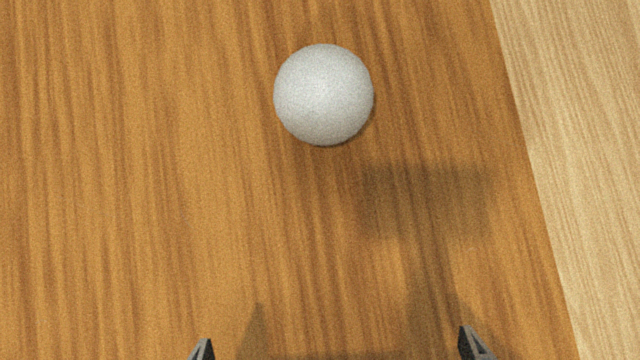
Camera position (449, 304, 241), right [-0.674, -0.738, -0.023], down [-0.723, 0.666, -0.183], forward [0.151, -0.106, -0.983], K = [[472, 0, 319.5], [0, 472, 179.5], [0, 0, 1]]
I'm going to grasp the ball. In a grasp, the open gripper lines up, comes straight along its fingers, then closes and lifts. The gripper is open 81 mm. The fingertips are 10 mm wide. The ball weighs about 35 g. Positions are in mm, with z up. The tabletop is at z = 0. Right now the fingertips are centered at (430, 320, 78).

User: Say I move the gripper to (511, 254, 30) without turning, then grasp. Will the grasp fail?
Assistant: No.

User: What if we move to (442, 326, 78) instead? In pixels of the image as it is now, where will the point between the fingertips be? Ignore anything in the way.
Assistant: (295, 327)

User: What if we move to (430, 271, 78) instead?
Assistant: (439, 242)

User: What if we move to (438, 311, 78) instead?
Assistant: (338, 304)

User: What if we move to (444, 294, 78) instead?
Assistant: (363, 257)

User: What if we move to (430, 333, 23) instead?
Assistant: (312, 343)
